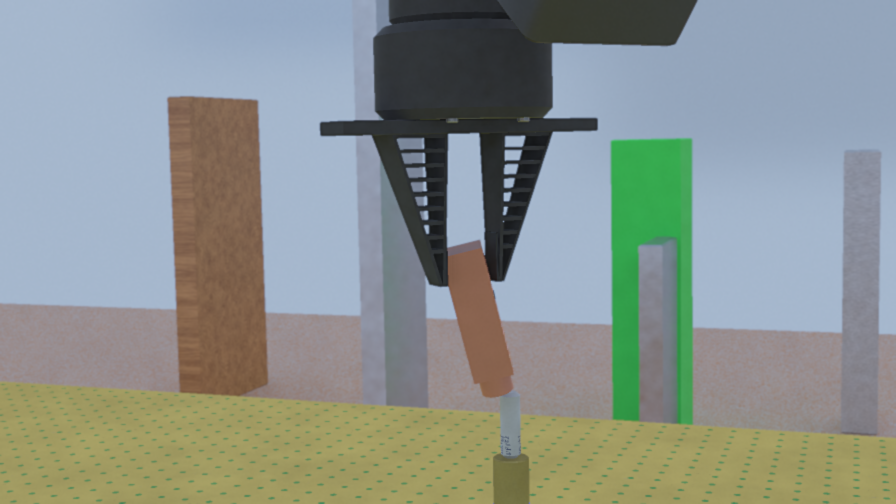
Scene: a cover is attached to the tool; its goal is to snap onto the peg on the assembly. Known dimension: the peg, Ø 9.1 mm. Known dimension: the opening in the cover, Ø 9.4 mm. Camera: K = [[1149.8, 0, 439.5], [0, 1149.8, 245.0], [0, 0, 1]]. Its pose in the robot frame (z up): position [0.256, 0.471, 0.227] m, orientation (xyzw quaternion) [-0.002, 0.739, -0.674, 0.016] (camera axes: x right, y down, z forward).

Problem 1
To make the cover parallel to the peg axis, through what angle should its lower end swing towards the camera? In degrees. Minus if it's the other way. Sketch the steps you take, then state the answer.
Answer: If it were straight, the cover would be seen about 77° from end-on
It's seen about 69° from end-on
Its back end leans 77 - 69 = 8° towards the camera, so its lower end points away from the camera
Answer: +8
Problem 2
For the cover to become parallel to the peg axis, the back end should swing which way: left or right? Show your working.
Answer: Lower end at (498, 390)
50 mm back along its center line: (470, 285)
If it were straight, that would be at (496, 278)
The difference has a component of 25.6 px left
At about 2.3 px/mm, that's 25.6 / 2.3 = 11.1 mm
Its back end leans asin(11.1 / 50) = 13° that way, so its lower end points right
Answer: right
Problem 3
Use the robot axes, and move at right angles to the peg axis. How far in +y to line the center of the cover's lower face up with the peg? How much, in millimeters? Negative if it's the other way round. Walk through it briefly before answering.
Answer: Move right ≈ 5.3 mm, along [-1.00, 0.03, 0.00]
Move away from the camera ≈ 10.2 mm, along [-0.03, -1.00, 0.00]
y: 5.3 × 0.03 + 10.2 × -1.0 = -10.0 mm
Answer: -10.0
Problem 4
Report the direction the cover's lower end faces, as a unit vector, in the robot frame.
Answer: [-0.23, -0.15, -0.96]
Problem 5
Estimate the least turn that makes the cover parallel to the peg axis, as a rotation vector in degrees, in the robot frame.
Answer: [9, -13, 0]
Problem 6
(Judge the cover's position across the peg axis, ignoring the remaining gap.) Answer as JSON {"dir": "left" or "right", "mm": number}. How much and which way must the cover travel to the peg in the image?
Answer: {"dir": "right", "mm": 5.3}
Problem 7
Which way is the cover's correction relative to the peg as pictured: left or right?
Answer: Right
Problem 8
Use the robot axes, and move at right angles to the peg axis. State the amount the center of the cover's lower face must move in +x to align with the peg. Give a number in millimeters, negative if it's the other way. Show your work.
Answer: Move right ≈ 5.3 mm, along [-1.00, 0.03, 0.00]
Move away from the camera ≈ 10.2 mm, along [-0.03, -1.00, 0.00]
x: 5.3 × -1.0 + 10.2 × -0.03 = -5.6 mm
Answer: -5.6
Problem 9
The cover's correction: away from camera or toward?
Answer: Away from the camera.
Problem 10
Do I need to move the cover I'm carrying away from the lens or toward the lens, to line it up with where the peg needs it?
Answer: I need to move it away from the lens.
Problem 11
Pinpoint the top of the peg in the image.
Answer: (509, 391)
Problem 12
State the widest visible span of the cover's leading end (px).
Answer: 32
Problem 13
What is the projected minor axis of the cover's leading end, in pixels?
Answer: 12
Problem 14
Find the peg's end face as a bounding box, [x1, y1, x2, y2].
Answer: [503, 390, 516, 392]
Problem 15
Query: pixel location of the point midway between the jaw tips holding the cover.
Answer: (467, 283)
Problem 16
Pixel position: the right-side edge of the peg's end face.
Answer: (516, 391)
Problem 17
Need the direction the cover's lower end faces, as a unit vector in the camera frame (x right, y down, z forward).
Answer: [0.25, 0.94, 0.23]
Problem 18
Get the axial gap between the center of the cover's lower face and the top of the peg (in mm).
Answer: 2.6
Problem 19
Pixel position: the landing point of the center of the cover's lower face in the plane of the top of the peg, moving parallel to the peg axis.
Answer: (498, 396)
